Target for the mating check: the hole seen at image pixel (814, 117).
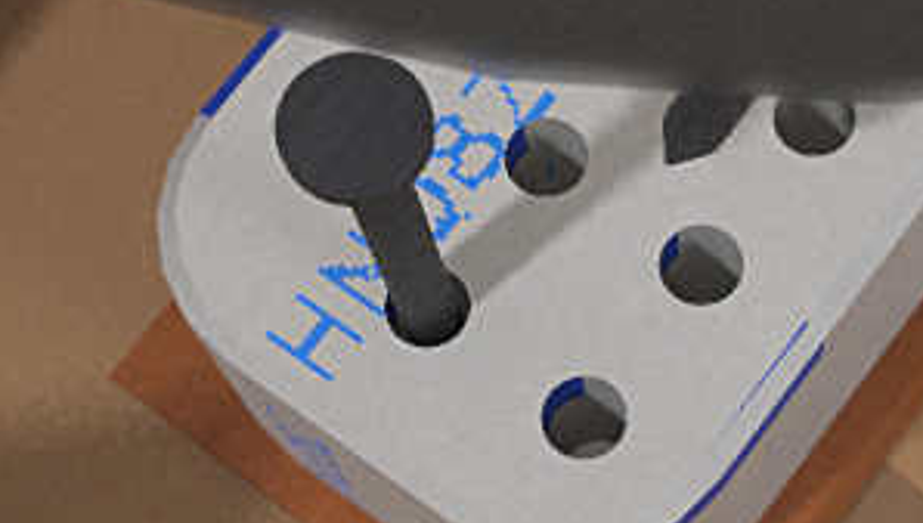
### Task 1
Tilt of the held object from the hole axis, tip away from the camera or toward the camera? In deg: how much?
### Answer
Toward, 3°

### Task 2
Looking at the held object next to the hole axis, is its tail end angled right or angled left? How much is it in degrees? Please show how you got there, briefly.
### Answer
Tip at [669, 161]
10 mm back along its center line: [721, 89]
If it were straight, that would be at [662, 95]
The difference has a component of 59.4 px right
At about 20.34 px/mm, that's 59.4 / 20.34 = 2.9 mm
Its tail end leans asin(2.9 / 10) = 17° that way, so its tip points left
Answer: Right, 17°

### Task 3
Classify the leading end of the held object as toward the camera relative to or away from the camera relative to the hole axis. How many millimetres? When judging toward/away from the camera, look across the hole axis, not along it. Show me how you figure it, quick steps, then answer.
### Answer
Tip at [669, 161], hole at [814, 117]
Gap along the axis ≈ 12.8 mm
Pushed straight in, it lands at [676, 235]
Its miss has a component of 115.4 px toward the camera
Scale that way ≈ 16.59 px/mm
Offset = 115.4 / 16.59 = 7.0 mm
Answer: Toward, 7.0 mm
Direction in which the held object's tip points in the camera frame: [-0.32, 0.32, 0.89]
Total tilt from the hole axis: 17°
